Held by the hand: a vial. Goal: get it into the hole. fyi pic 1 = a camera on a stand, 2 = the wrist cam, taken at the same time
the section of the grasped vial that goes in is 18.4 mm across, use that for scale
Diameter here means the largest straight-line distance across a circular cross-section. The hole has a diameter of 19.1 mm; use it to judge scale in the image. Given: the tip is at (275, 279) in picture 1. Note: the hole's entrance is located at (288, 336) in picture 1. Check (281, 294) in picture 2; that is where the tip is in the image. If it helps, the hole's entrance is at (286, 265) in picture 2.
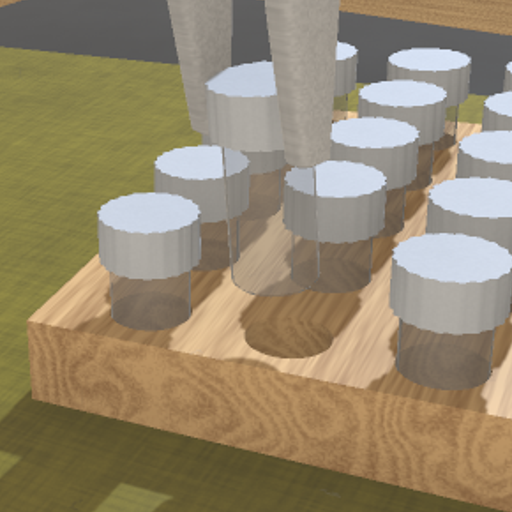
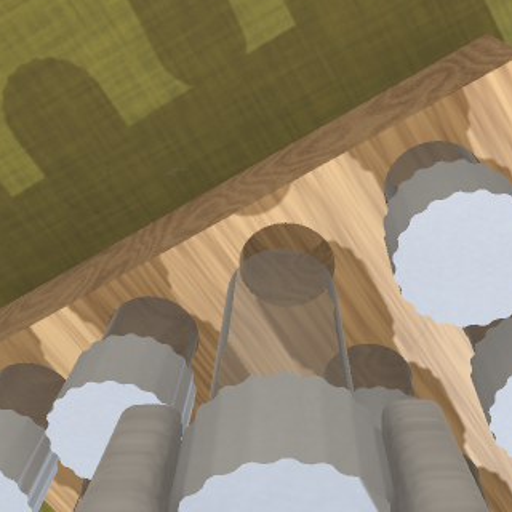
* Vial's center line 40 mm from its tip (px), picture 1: (264, 101)
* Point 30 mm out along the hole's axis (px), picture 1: (292, 212)
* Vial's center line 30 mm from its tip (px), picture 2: (282, 433)
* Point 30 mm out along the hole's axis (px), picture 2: (279, 377)
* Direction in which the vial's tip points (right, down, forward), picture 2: [-0.03, -0.26, 0.97]
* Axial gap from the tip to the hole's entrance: 16 mm
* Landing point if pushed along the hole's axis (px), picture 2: (285, 246)
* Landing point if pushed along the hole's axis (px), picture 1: (274, 343)

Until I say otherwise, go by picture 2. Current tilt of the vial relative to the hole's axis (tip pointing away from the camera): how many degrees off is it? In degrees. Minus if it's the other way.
3

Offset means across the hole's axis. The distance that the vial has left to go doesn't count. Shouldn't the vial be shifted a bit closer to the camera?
No

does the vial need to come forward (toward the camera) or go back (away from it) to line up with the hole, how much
back, 4 mm

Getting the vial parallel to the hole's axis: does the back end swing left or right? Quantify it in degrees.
Left, 2°

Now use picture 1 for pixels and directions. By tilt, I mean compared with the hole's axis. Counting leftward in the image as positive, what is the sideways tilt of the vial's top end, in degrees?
4°
